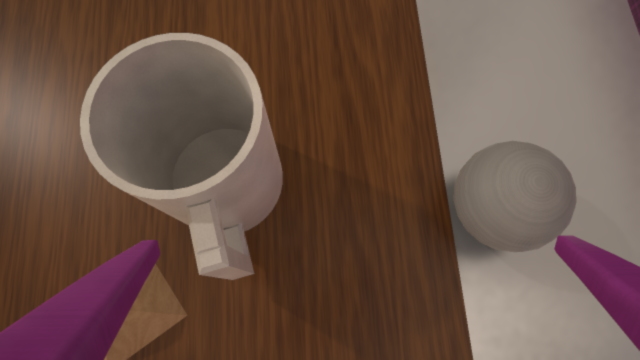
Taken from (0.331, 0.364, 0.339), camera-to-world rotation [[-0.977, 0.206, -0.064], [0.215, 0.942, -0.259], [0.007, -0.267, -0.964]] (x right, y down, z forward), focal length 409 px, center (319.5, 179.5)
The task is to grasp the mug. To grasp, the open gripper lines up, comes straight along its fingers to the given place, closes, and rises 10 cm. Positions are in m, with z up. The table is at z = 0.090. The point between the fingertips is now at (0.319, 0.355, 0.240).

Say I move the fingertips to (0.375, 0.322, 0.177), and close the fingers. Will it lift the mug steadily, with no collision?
No.

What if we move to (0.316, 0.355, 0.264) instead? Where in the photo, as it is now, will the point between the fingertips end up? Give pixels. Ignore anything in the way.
(386, 227)

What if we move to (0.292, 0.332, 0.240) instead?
(438, 133)
